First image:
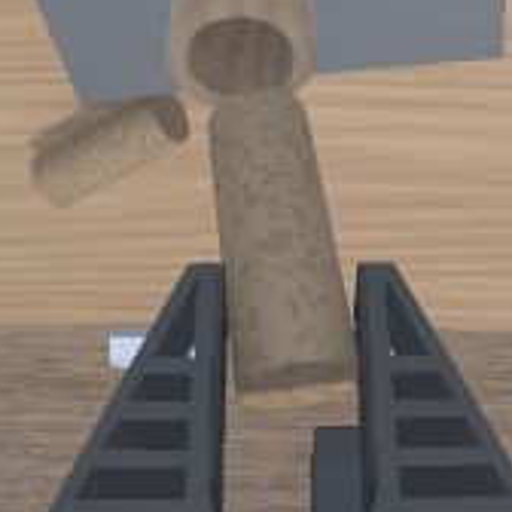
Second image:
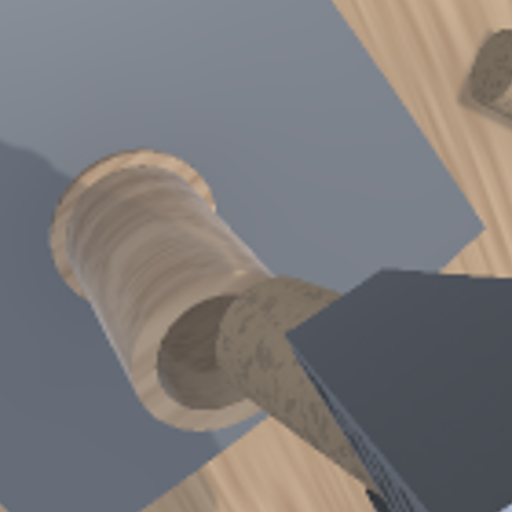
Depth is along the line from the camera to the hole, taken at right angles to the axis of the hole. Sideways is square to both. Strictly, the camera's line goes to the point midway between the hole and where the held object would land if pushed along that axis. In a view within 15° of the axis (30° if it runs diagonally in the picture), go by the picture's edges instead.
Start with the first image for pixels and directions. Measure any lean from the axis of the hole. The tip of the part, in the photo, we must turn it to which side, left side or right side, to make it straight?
right

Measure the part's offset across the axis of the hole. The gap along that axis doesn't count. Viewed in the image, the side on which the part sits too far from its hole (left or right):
Right

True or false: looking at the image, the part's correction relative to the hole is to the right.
False

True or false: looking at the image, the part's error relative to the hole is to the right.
True

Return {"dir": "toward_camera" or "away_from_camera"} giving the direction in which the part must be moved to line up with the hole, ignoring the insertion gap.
{"dir": "toward_camera"}

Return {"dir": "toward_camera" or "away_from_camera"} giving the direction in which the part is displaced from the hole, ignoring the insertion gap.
{"dir": "away_from_camera"}

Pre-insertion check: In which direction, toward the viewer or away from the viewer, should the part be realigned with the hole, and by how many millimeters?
Toward the viewer, 6 mm

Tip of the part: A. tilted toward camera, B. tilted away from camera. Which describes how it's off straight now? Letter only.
A
